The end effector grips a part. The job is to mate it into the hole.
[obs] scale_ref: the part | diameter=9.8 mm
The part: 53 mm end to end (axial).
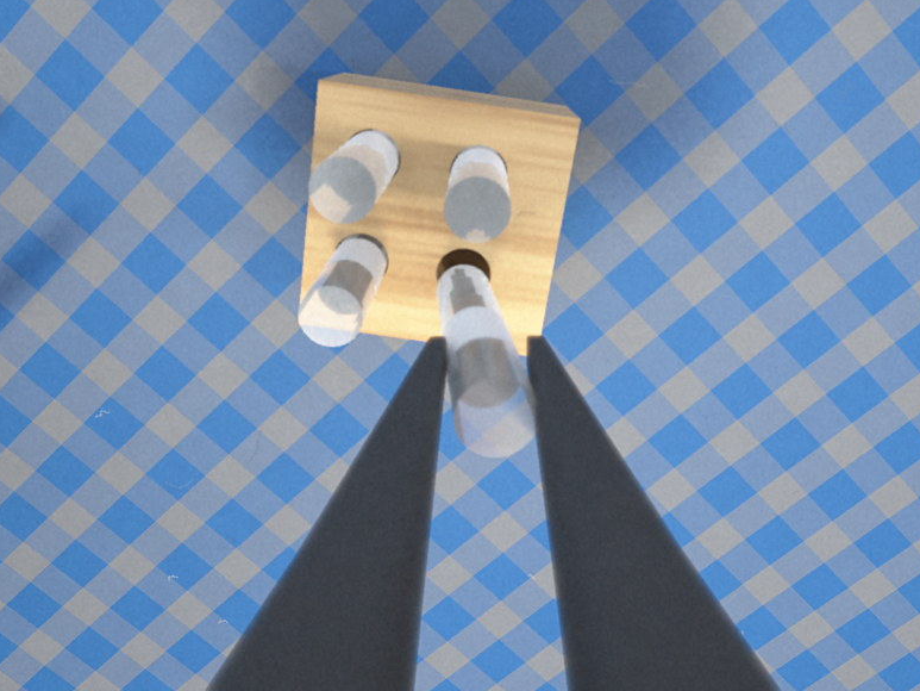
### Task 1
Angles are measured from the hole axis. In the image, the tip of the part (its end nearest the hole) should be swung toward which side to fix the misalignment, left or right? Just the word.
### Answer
right
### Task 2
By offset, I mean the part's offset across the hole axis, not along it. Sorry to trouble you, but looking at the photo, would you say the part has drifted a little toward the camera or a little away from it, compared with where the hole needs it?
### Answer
away
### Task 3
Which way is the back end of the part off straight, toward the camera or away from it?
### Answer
Toward the camera, by 4°.
